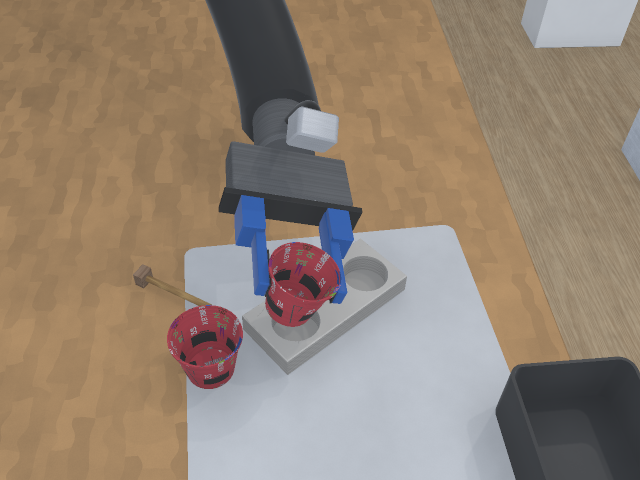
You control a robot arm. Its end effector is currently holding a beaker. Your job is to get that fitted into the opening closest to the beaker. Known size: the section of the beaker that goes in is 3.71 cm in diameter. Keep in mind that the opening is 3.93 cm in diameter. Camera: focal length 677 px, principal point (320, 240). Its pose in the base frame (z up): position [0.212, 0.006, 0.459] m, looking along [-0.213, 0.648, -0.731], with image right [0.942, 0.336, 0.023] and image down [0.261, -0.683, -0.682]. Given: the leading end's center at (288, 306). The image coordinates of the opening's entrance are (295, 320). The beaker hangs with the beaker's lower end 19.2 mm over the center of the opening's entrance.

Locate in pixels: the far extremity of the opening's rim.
(295, 301)

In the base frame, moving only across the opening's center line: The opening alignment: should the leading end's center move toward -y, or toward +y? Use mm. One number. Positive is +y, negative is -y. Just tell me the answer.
2.8

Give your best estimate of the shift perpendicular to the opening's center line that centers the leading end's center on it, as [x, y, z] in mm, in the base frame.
[5.1, 2.8, 0.0]

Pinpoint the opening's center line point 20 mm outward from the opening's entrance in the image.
(295, 305)

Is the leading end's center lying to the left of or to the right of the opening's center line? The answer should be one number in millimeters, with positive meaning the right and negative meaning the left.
-5.8

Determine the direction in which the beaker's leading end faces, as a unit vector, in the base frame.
[-0.27, -0.10, -0.96]

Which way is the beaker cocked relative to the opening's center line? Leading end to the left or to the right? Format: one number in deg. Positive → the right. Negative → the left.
-17

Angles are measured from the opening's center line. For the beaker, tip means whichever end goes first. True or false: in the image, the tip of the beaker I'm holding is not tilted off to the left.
False

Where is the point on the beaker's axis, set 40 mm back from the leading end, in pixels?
(303, 275)

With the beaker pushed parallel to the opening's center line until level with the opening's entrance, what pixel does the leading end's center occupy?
(288, 321)
